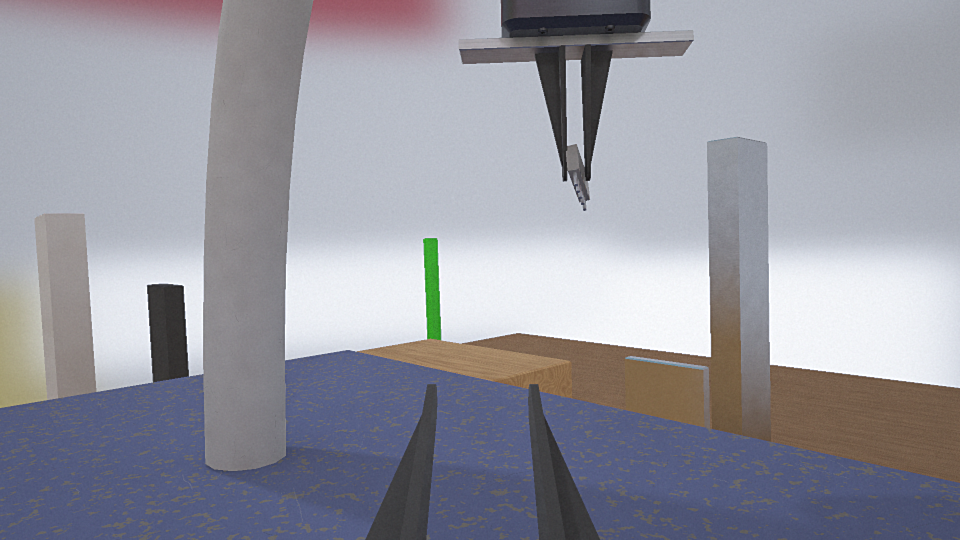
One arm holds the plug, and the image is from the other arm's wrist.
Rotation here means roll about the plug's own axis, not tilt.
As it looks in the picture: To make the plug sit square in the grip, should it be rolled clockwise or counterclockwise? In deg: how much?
clockwise, 18 deg
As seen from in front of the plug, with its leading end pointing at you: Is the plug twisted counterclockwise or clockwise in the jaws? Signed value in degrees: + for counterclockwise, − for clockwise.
18
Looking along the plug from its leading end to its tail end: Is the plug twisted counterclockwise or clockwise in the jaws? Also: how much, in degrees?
counterclockwise, 18 deg
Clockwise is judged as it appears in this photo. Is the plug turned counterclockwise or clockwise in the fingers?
counterclockwise
